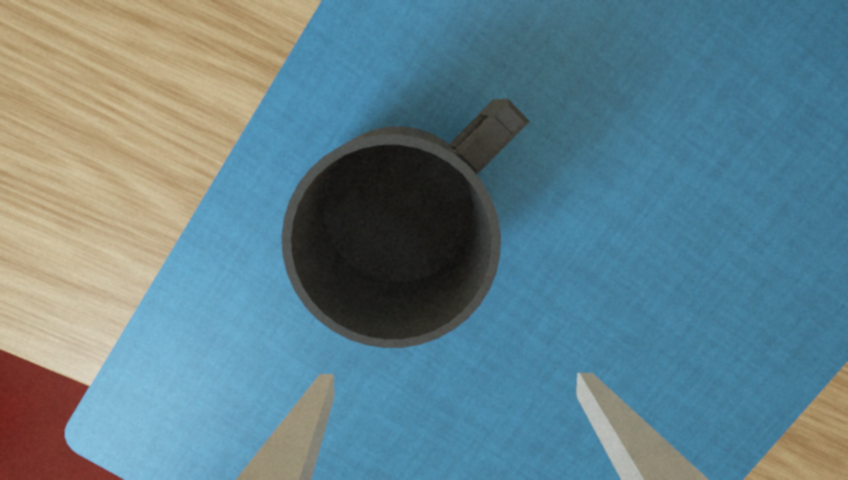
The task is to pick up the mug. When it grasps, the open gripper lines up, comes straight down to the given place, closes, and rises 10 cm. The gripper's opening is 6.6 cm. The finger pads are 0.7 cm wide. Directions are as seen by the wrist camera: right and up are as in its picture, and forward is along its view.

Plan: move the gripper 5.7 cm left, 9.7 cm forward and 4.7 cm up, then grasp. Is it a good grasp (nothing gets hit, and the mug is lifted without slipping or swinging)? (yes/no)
yes

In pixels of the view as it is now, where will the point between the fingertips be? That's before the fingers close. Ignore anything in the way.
[311, 220]
